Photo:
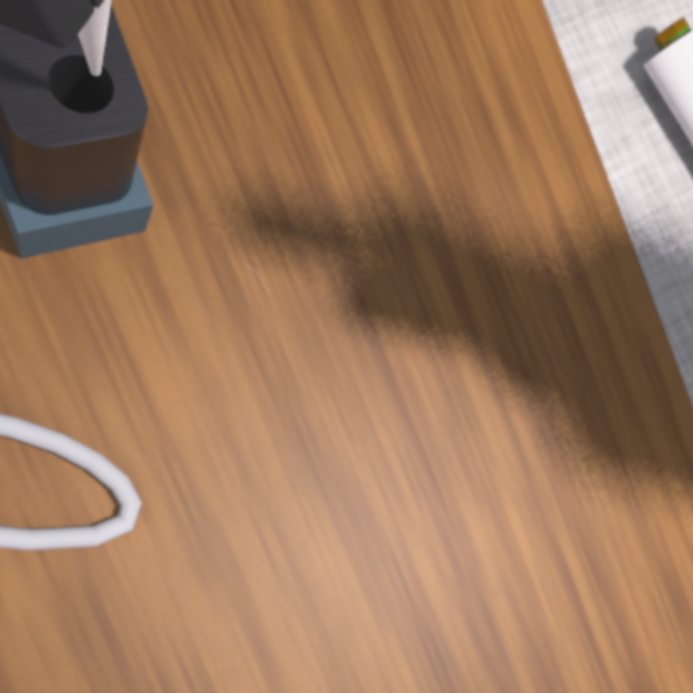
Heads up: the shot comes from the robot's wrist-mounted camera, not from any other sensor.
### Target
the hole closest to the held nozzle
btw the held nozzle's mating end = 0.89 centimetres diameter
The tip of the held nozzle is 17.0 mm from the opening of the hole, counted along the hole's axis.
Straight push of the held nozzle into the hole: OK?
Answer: Not yet. Swing the held nozzle's rear end 4° right and 4° away from the camera, pivoting on its tip. Move the held nozzle 2.4 mm left and 4.6 mm away from the camera. Then guide it straight in.
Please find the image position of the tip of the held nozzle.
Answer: (95, 71)
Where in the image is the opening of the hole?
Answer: (81, 84)
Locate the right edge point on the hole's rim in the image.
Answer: (114, 91)
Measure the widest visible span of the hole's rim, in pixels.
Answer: 69 px
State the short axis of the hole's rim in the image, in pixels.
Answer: 55 px
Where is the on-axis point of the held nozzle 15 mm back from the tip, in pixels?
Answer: (92, 36)
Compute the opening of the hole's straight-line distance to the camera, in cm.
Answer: 21.6 cm
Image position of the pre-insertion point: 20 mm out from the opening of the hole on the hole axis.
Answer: (84, 37)
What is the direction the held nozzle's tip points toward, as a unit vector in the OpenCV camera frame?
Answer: [-0.38, 0.04, 0.92]
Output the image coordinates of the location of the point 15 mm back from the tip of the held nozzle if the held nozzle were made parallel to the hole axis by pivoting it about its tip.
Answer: (99, 32)
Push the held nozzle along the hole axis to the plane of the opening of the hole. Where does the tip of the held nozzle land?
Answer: (92, 107)
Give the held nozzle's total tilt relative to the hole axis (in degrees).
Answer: 5°
